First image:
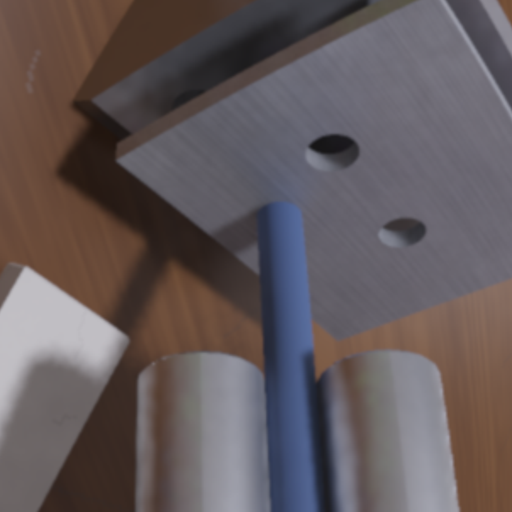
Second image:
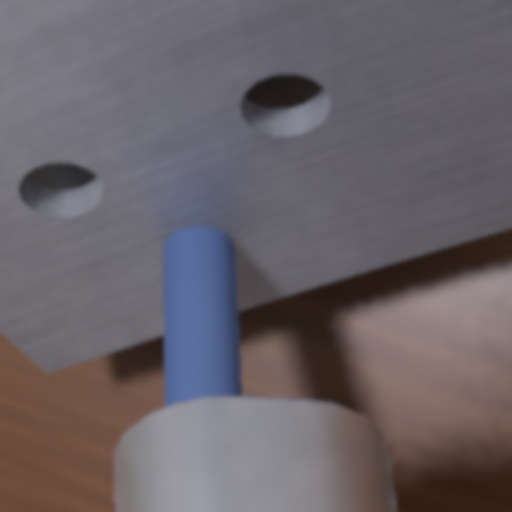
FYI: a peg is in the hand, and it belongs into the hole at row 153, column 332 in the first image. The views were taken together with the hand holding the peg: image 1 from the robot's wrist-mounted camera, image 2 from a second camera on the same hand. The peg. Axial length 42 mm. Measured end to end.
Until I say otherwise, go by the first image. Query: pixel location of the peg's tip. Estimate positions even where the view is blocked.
[279, 216]
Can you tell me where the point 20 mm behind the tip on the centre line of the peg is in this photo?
[290, 386]
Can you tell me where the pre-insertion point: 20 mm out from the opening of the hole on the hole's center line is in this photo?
[357, 331]
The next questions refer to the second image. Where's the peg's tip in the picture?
[198, 249]
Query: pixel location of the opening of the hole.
[60, 190]
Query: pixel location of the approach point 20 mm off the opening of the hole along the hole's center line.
[54, 474]
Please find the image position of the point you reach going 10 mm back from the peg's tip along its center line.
[203, 378]
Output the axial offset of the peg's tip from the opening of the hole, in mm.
0.2
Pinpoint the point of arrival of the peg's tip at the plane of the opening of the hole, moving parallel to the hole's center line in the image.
[198, 247]
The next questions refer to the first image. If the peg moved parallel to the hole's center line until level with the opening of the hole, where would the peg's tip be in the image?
[278, 215]
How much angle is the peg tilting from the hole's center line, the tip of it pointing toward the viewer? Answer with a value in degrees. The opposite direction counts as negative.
-1
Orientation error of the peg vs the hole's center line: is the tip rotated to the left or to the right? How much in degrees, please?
0°
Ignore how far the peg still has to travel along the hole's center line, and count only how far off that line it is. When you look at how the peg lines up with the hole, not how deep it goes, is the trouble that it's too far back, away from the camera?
Yes
